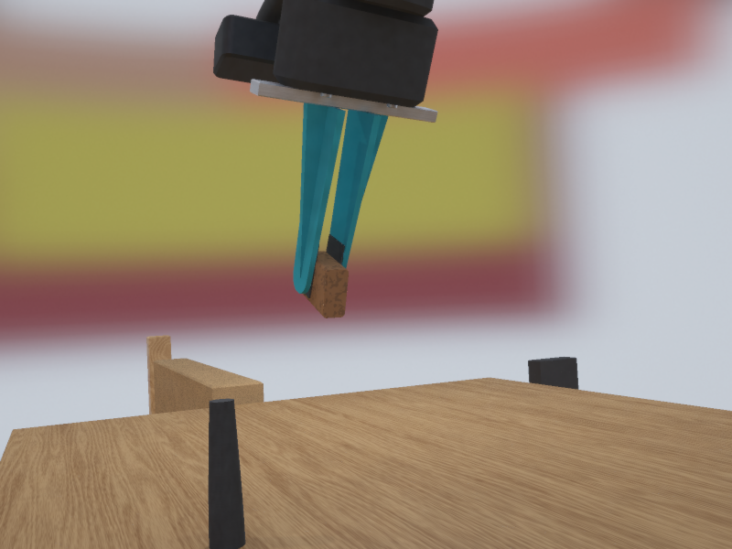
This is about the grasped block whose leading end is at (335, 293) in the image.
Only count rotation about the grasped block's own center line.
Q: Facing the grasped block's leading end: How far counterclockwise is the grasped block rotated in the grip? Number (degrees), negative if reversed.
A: 4
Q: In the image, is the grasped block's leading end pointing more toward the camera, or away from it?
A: toward
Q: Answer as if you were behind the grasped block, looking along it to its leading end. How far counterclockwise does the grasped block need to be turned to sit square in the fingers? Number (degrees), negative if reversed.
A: 4
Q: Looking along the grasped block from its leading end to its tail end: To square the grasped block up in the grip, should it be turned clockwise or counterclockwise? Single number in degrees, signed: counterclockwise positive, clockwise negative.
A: -4
